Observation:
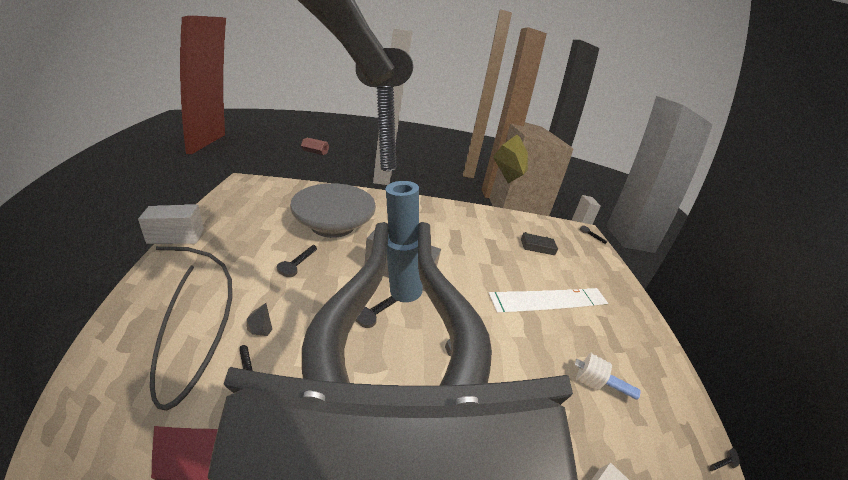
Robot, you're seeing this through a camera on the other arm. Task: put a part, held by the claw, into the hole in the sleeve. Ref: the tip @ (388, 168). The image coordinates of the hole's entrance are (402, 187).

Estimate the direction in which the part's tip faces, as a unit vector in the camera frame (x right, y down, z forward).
[0.00, 0.81, 0.58]

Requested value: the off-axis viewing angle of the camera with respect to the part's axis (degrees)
67

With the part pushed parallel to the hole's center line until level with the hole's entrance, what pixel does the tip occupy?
(389, 188)

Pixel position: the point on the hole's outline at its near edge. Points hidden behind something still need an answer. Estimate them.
(402, 192)
